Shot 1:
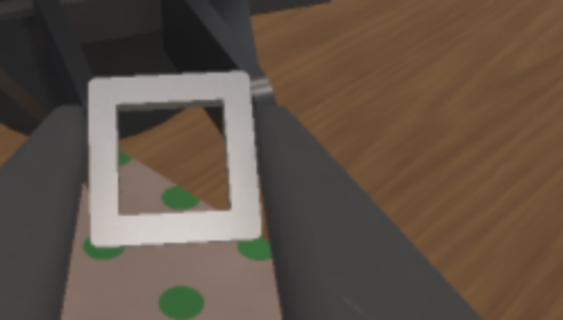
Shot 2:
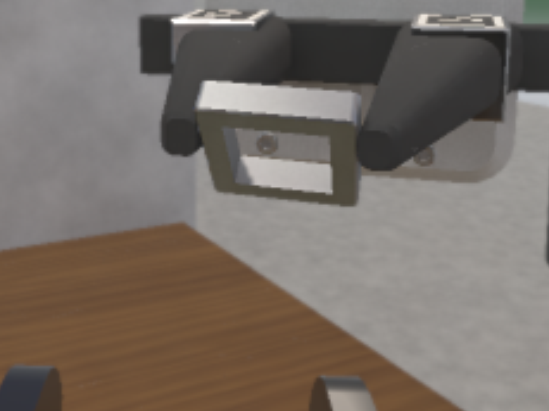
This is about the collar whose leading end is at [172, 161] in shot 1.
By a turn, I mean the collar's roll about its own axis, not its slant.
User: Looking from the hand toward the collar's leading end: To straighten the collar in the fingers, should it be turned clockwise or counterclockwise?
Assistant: clockwise
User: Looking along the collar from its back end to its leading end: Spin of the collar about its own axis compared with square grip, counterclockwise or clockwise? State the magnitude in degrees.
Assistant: counterclockwise, 3°
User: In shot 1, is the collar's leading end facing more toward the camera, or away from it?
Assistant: away
